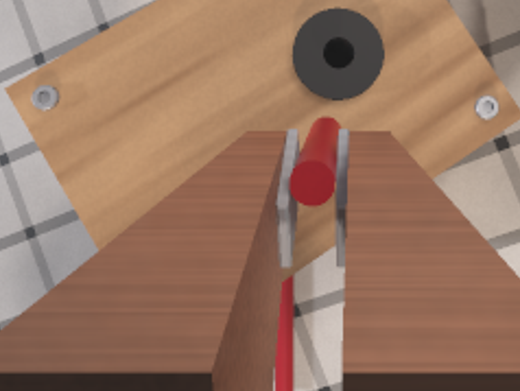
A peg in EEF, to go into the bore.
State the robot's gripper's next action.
Swing the peg's rear end 5° right and 12° toward the top of the picture, pivoting on its tip. Move the peg 2.8 mm right and 15.3 mm toward the top of the picture. Then guide it straight in.
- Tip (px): (326, 132)
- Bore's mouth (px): (338, 52)
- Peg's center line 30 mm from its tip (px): (316, 168)
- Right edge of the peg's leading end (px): (342, 132)
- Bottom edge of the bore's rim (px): (338, 68)
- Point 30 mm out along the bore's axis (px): (353, 21)
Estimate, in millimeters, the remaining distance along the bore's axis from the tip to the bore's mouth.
Can't tell exactly from nearly end-on: probably 0 to 13 mm. A side view would settle it.
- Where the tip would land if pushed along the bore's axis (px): (323, 134)
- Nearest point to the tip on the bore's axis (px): (342, 45)
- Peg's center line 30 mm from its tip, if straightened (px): (338, 121)
